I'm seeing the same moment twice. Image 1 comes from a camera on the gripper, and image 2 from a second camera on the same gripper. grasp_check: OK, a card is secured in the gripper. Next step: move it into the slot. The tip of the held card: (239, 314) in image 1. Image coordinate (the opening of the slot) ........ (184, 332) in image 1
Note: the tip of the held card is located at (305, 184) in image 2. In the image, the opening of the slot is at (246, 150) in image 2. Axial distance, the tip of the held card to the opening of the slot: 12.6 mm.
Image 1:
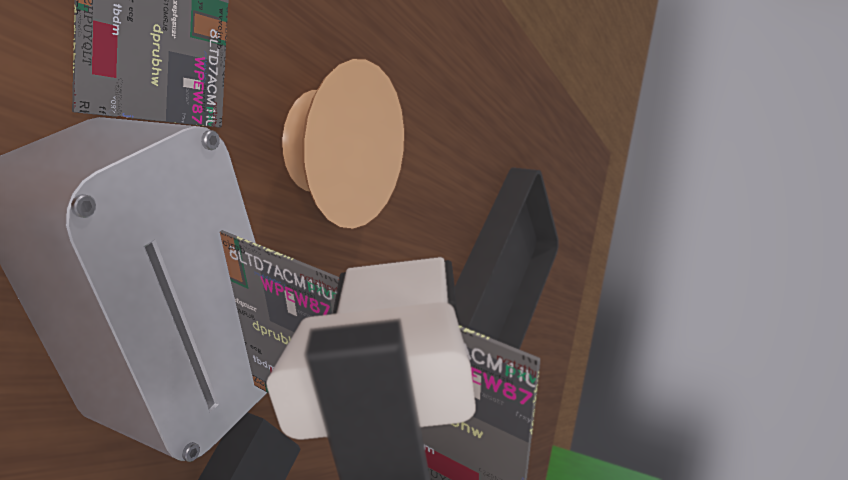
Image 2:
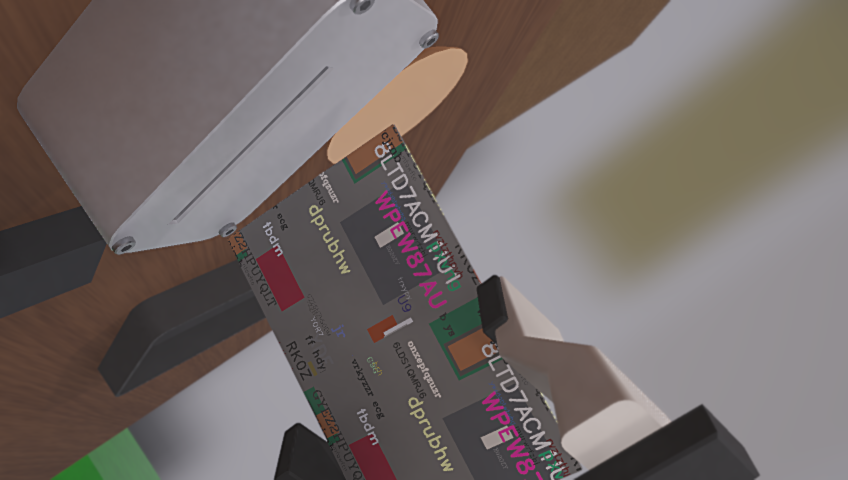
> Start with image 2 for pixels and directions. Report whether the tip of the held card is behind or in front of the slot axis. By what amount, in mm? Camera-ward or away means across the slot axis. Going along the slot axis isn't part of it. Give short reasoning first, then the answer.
Image 2: tip at (305, 184), slot at (246, 150)
Image 1: tip at (239, 314), slot at (184, 332)
Let g be the gap along the axis, d the offset away from image 2's camera, and s the offset to the right in image 2
s ≈ 6.6 mm
In image 2 it looks 14.3 mm out along the axis: 0.93 g + 0.37 d - 0.01 s = 14.3
In image 1 it looks -8.9 mm across the axis (down is positive): -0.41 d - 0.91 s = -8.9
Solving: g = 12.6 mm, d = 7.1 mm
Answer: behind, 7.1 mm
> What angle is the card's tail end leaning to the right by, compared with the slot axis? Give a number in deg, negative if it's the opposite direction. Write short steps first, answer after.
Tip at (305, 184)
50 mm back along its center line: (402, 369)
If it were straight, that would be at (428, 353)
The difference has a component of 31.1 px to the left
At about 4.33 px/mm, that's 31.1 / 4.33 = 7.2 mm
Its tail end leans asin(7.2 / 50) = 8° that way, so its tip points to the right
Answer: -8
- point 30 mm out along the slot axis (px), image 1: (266, 358)
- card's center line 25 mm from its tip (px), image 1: (309, 347)
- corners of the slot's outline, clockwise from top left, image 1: (146, 247), (153, 243), (216, 403), (210, 409)
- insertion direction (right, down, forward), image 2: [-0.59, -0.80, 0.12]
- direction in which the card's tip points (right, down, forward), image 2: [-0.47, -0.87, 0.13]
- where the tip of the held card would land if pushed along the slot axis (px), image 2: (276, 144)
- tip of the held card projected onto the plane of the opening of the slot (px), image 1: (206, 304)
